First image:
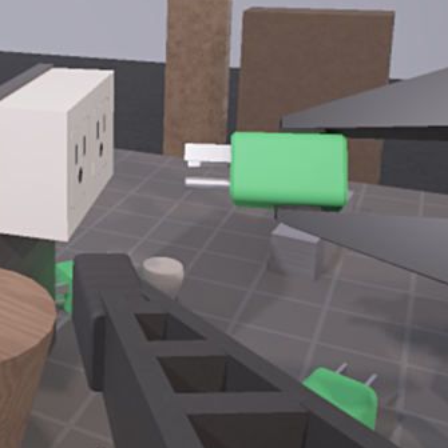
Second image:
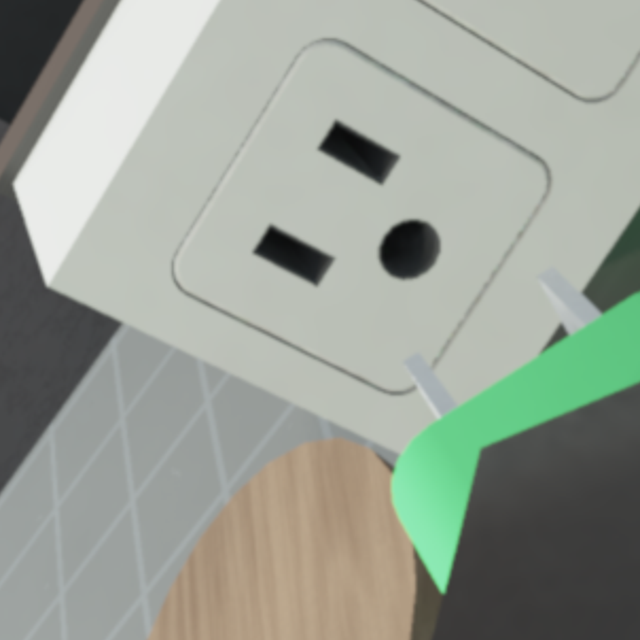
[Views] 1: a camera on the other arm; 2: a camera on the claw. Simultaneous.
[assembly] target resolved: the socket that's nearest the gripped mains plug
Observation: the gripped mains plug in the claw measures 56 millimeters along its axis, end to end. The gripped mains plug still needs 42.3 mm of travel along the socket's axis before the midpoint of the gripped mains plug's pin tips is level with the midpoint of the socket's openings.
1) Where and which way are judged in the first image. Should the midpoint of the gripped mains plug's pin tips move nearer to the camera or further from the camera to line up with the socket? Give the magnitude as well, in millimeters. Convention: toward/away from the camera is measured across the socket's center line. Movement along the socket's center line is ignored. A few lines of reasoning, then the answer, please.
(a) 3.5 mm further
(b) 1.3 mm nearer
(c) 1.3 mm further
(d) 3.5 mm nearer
The first image: leading end at [186, 168], socket at [80, 161]
The second image: leading end at [520, 388], socket at [365, 225]
Let g be the gap along the axis, d the offset away from the first image's camera, and s the offset downward in the first image
s ≈ -1.2 mm
In the first image it looks 41.4 mm out along the axis: 0.97 g + 0.24 d = 41.4
In the second image it looks 1.3 mm across the axis (right is positive): 1.0 d + 0.03 s = 1.3
Solving: g = 42.3 mm, d = 1.3 mm
Answer: b
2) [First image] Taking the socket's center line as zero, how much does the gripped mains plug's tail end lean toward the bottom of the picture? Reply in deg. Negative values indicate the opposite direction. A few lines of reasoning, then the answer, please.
Leading end at [186, 168]
50 mm back along its center line: [325, 174]
If it were straight, that would be at [325, 180]
The difference has a component of 6.5 px toward the top of the picture
At about 2.71 px/mm, that's 6.5 / 2.71 = 2.4 mm
Its tail end leans asin(2.4 / 50) = 3° that way, so its leading end points toward the bottom of the picture
Answer: -3
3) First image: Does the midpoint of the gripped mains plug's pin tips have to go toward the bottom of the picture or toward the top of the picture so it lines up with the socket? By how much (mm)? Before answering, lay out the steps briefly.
Leading end at [186, 168], socket at [80, 161]
Gap along the axis ≈ 42.3 mm
Pushed straight in, it lands at [81, 158]
Its miss has a component of 3.0 px toward the top of the picture
Scale that way ≈ 2.41 px/mm
Offset = 3.0 / 2.41 = 1.2 mm
Answer: Down, 1.2 mm
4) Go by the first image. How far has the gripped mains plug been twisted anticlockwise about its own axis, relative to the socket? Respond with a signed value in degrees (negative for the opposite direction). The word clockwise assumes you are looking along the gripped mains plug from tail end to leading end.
-27
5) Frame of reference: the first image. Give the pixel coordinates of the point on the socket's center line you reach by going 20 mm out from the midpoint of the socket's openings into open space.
[128, 166]
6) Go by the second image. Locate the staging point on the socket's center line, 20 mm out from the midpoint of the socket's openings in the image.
[428, 301]
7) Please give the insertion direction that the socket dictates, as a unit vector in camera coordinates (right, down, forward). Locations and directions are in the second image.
[-0.25, -0.38, 0.89]
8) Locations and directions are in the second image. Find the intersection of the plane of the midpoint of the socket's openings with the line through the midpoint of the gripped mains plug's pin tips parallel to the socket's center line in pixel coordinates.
[368, 209]
